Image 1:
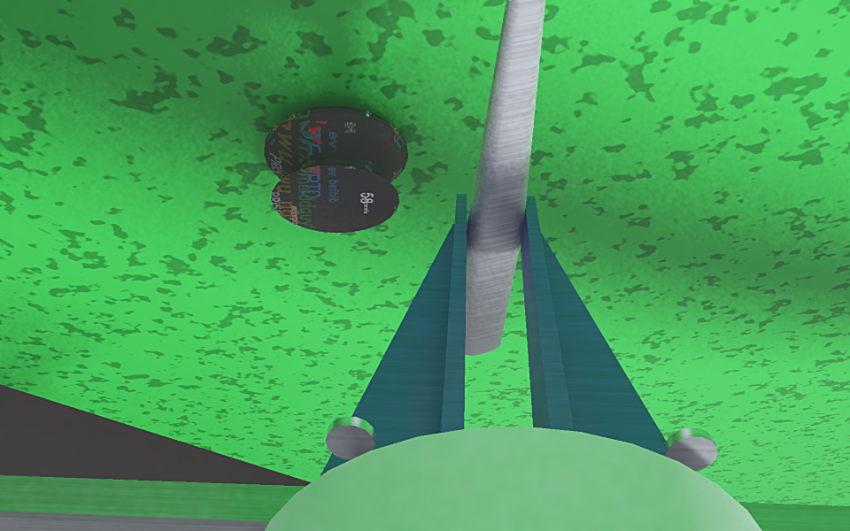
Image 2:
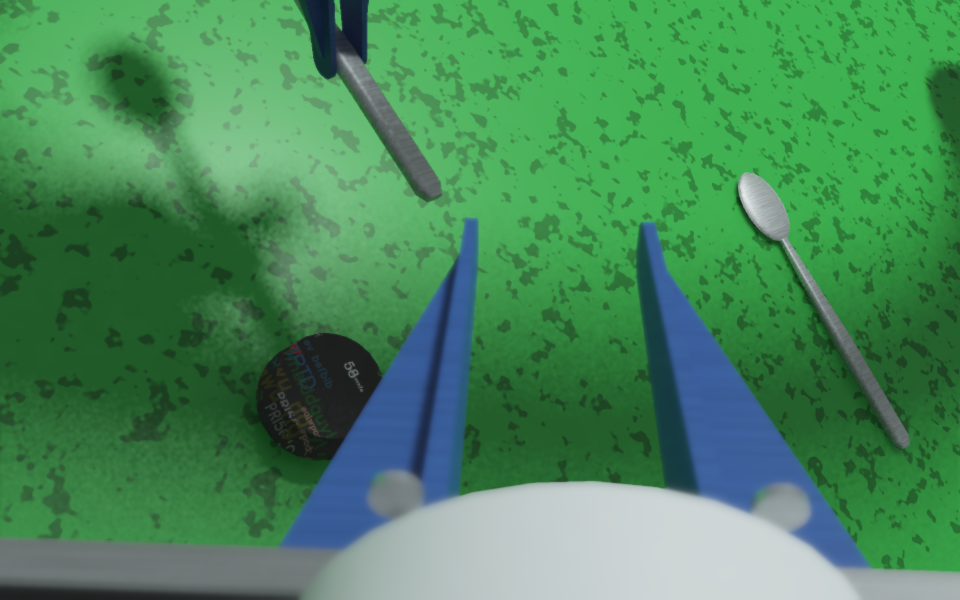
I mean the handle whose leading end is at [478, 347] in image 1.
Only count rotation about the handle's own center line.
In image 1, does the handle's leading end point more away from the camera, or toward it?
away
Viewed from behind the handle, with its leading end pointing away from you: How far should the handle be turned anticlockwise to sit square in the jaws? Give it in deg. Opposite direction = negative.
-16
